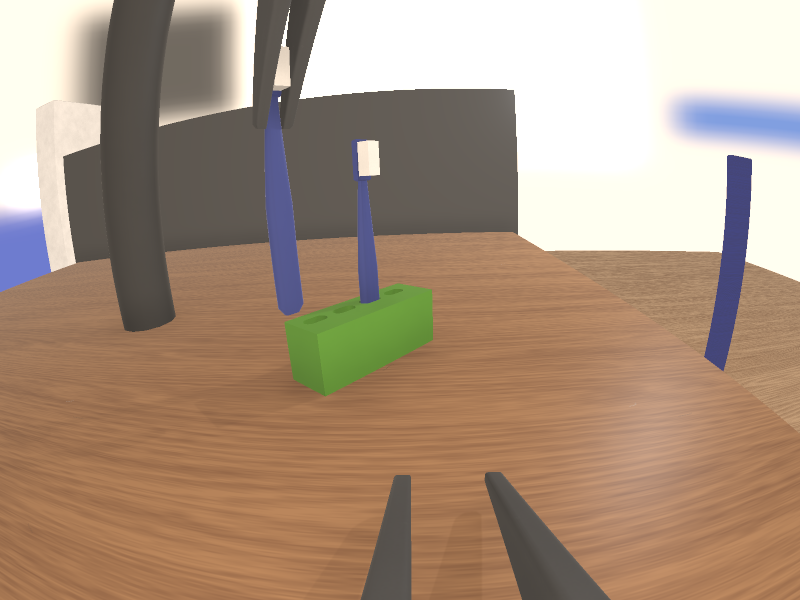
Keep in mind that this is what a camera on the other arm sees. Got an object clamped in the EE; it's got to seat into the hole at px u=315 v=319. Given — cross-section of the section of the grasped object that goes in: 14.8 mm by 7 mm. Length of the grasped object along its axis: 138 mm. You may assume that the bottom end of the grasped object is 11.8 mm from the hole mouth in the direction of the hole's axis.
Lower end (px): [292, 312]
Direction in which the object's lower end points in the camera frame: [0.06, 0.96, 0.29]
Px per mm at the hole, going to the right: 1.7
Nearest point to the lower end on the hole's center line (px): [312, 300]
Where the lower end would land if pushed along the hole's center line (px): [295, 333]
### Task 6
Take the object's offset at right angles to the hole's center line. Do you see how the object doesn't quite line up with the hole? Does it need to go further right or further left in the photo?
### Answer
It needs to go further right.
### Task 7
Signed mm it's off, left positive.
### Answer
12.2 mm
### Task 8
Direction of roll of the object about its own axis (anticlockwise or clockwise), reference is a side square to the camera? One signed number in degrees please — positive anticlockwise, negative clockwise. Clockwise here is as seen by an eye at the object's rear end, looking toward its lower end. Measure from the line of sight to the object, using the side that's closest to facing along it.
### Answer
30
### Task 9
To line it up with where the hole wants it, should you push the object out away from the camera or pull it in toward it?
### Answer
Push out
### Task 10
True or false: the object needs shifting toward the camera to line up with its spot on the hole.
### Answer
False
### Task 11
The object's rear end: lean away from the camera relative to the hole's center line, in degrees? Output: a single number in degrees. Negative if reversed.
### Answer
1
